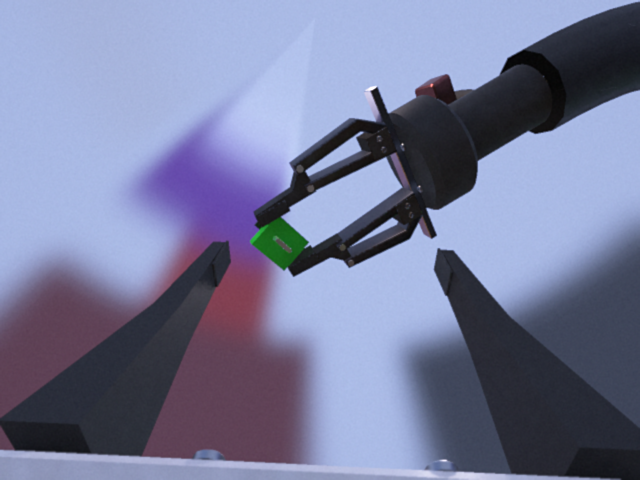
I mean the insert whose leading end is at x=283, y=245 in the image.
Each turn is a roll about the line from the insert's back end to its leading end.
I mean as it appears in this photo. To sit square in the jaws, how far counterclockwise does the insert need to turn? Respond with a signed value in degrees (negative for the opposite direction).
-16

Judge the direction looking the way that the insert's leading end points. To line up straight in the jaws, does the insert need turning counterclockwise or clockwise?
Counterclockwise
